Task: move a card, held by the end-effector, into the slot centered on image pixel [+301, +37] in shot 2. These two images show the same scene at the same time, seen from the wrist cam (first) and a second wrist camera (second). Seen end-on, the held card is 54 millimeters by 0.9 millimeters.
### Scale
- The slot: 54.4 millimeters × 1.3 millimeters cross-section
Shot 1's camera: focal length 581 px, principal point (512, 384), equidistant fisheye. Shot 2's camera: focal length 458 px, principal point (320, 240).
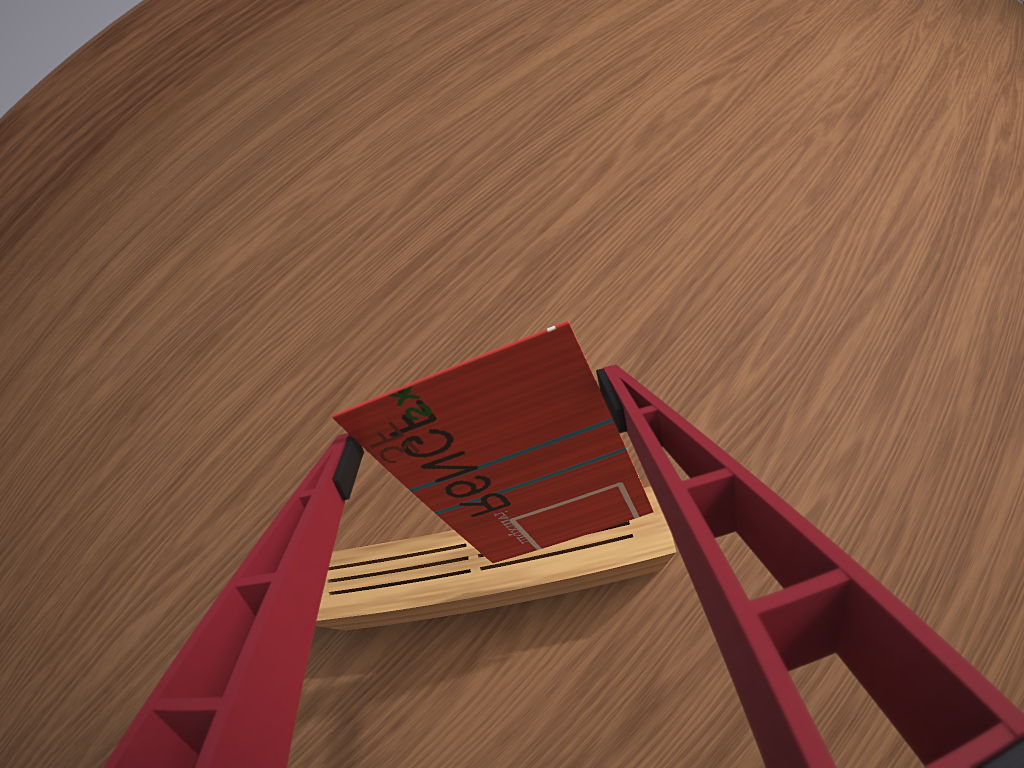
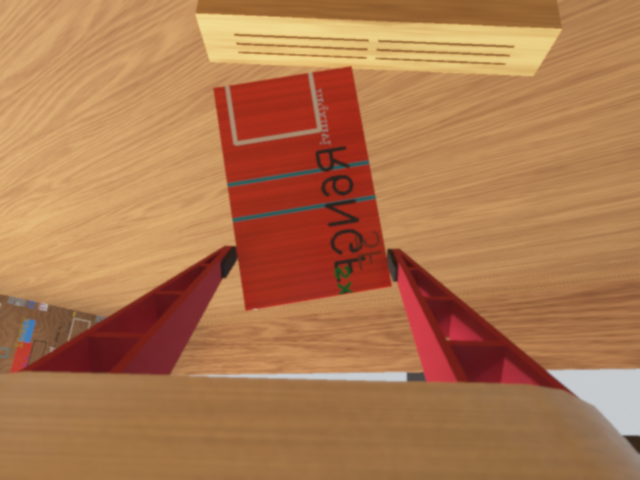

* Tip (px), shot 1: (571, 538)
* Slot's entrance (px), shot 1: (556, 553)
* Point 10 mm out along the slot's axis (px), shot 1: (554, 548)
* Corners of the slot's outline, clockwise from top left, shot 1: (482, 566), (629, 534), (630, 537), (483, 570)
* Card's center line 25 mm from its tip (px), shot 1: (544, 504)
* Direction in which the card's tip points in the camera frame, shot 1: [0.38, 0.59, 0.71]
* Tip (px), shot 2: (282, 77)
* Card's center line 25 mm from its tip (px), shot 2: (292, 138)
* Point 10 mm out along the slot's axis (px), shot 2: (299, 57)
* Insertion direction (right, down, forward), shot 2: [0.06, -0.93, 0.37]
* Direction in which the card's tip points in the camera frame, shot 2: [-0.16, -0.98, 0.12]
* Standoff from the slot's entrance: 20.2 mm
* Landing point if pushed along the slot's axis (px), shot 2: (286, 36)
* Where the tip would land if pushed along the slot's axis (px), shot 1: (573, 549)
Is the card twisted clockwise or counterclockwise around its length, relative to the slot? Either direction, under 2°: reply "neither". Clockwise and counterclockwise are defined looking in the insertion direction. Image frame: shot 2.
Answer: neither
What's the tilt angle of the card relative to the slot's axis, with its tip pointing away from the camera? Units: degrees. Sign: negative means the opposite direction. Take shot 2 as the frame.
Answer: -13.3
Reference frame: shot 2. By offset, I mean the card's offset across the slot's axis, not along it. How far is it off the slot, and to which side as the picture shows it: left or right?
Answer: 5.8 mm to the left
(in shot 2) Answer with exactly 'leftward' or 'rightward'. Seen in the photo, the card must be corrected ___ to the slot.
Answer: rightward
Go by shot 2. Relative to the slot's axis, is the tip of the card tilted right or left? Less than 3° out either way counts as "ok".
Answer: Left
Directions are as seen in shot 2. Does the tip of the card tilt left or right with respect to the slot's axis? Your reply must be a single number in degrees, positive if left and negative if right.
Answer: +14.3
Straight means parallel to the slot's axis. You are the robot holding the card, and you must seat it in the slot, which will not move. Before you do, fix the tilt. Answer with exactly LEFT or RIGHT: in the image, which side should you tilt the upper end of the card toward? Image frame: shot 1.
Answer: RIGHT
